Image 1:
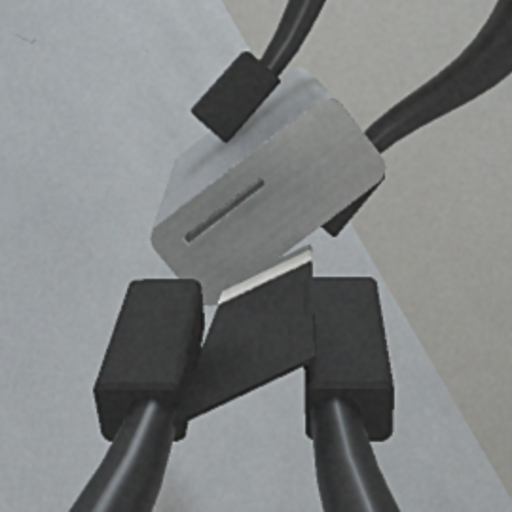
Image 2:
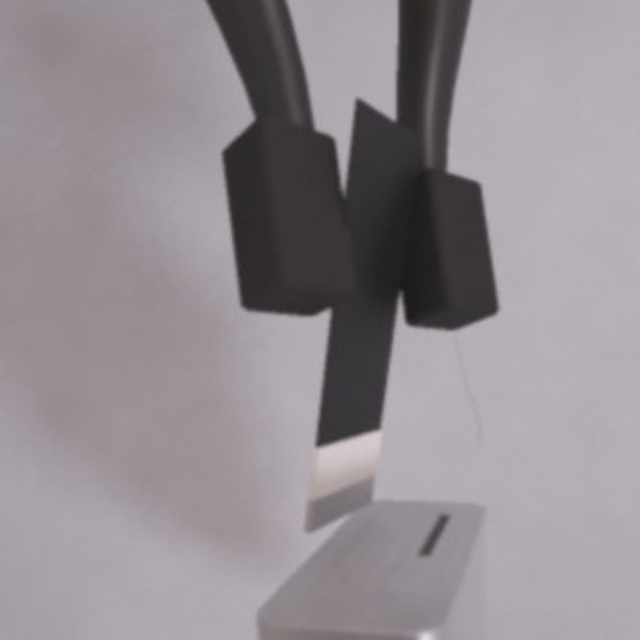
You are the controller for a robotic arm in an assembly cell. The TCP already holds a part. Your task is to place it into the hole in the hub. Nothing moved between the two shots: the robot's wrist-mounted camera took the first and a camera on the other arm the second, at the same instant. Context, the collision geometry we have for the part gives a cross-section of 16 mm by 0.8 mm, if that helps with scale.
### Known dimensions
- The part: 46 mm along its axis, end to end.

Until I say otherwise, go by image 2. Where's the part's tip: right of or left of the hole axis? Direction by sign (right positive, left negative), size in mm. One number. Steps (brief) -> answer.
Leading end at [340, 516], hole at [435, 531]
Gap along the axis ≈ 1.6 mm
Pushed straight in, it lands at [341, 528]
Its miss has a component of 94.0 px left
Scale that way ≈ 8.14 px/mm
Offset = 94.0 / 8.14 = 11.5 mm
So: -11.5

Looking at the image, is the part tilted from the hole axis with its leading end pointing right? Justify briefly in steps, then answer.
Leading end at [340, 516]
30 mm back along its center line: [372, 267]
If it were straight, that would be at [328, 265]
The difference has a component of 44.4 px right
At about 8.79 px/mm, that's 44.4 / 8.79 = 5.1 mm
Its rear end leans asin(5.1 / 30) = 10° that way, so its leading end points left
So: no

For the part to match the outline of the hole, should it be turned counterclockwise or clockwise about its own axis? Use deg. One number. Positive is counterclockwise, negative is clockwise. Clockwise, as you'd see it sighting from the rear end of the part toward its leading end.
12

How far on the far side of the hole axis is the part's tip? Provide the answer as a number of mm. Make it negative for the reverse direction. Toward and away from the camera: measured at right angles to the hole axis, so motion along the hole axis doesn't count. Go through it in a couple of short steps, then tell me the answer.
Image 2: leading end at [340, 516], hole at [435, 531]
Image 1: leading end at [268, 266], hole at [224, 211]
Let g be the gap along the axis, d the offset away from image 2's camera, and s the offset to the right in image 2
s ≈ -11.5 mm
In image 2 it looks 2.1 mm out along the axis: 0.95 g + 0.31 d + 0.02 s = 2.1
In image 1 it looks 8.9 mm out along the axis: 0.32 g + 0.76 d - 0.56 s = 8.9
Solving: g = 1.6 mm, d = 2.6 mm
So: 2.6

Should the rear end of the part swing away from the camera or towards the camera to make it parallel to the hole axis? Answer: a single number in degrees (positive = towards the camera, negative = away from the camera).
-2

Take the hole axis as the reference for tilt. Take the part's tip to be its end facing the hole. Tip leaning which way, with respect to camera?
Away from the camera.

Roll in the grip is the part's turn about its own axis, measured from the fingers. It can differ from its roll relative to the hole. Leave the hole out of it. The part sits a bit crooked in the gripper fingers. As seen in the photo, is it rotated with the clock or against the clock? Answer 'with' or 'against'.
against

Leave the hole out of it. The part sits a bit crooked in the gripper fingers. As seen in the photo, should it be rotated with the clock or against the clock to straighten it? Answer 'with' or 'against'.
with
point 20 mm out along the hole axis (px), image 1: [222, 258]
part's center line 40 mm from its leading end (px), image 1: [249, 368]
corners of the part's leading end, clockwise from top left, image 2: [303, 532], [366, 501], [371, 502], [309, 534]
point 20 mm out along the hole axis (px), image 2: [432, 366]
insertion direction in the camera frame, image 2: [0.02, 0.98, 0.22]
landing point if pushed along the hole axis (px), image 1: [268, 262]
